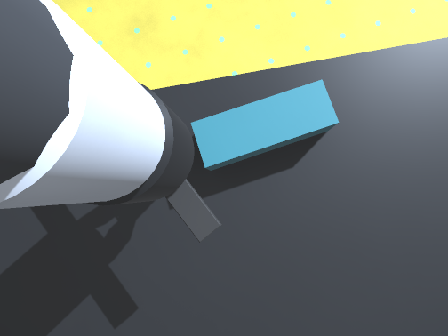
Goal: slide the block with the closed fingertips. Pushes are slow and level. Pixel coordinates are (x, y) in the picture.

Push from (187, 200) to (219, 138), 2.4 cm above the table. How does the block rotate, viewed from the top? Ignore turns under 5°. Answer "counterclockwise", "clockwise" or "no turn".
clockwise
